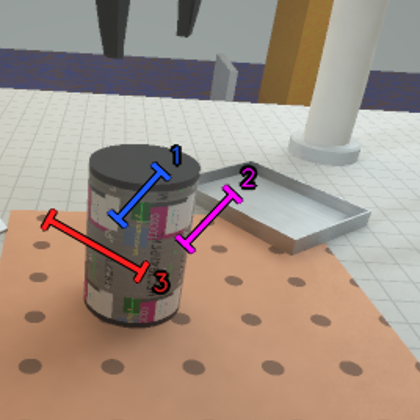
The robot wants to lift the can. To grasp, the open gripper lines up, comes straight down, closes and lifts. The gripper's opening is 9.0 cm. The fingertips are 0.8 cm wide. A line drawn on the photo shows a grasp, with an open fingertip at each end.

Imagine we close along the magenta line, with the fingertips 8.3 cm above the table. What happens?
The fingers miss it, and close on air.
